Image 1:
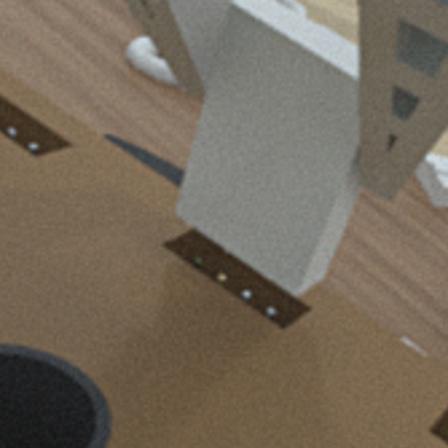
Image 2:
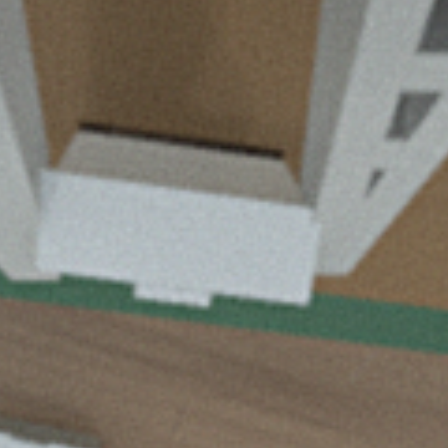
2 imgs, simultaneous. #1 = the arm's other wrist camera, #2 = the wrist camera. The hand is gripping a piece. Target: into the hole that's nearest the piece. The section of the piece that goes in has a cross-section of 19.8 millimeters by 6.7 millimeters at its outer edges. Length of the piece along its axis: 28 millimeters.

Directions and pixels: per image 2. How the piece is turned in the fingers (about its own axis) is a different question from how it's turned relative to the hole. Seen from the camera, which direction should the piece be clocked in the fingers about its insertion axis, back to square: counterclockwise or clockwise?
counterclockwise
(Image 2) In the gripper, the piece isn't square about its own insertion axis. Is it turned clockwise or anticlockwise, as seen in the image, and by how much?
clockwise, 8.3°
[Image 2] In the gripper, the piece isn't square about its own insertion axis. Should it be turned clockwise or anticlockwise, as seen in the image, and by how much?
anticlockwise, 8.3°
